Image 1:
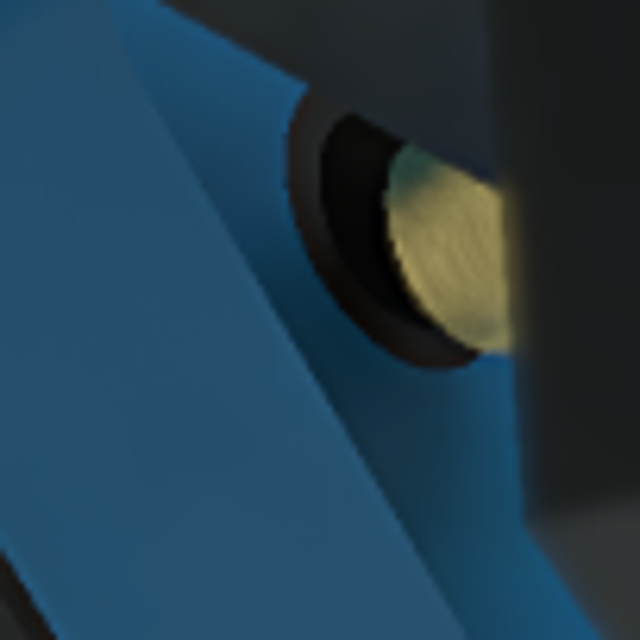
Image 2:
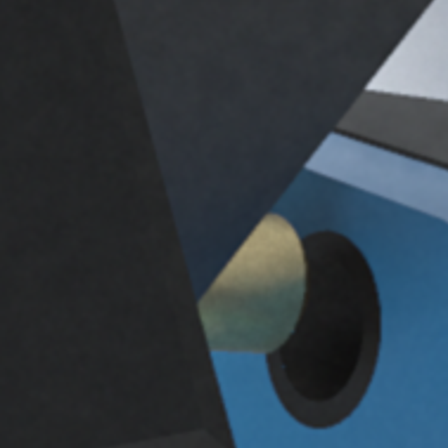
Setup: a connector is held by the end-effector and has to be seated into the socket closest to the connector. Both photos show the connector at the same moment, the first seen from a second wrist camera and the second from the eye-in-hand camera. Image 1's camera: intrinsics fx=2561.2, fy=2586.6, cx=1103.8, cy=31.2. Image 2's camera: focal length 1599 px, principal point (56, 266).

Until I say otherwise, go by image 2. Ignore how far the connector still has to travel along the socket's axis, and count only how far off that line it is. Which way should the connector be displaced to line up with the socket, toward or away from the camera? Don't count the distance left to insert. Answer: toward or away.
toward
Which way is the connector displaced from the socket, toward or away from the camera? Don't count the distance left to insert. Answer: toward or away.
away
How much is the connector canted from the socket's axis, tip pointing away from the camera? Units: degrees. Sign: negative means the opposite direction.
0
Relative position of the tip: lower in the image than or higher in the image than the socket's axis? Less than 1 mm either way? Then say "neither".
Higher
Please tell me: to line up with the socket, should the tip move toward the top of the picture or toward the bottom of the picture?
Down
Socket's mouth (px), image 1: (401, 218)
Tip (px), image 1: (440, 255)
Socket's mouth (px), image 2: (319, 329)
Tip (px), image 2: (281, 284)
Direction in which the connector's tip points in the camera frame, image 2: [0.90, 0.06, 0.44]
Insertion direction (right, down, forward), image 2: [0.90, 0.06, 0.44]
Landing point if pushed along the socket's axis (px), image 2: (312, 286)
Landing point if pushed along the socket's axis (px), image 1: (393, 278)
